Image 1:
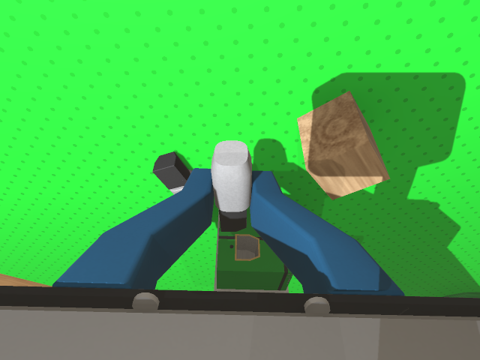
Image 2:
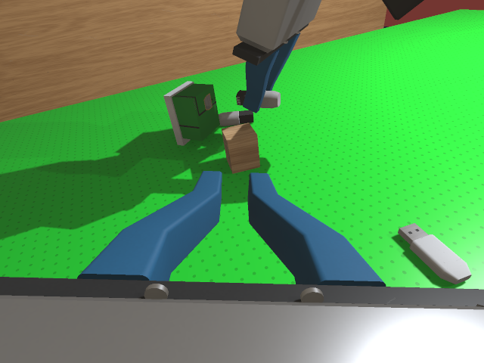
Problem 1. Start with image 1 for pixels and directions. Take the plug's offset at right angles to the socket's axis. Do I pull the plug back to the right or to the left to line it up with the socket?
right
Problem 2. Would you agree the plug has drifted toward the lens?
Yes
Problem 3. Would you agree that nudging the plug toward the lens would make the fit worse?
Yes
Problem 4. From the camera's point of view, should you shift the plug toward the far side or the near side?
The far side
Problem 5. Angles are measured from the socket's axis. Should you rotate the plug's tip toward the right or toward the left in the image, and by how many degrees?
Toward the left, 4°
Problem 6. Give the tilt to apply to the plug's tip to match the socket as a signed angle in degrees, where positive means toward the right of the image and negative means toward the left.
-4°
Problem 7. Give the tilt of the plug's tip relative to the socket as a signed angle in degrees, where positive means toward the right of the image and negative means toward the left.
+4°
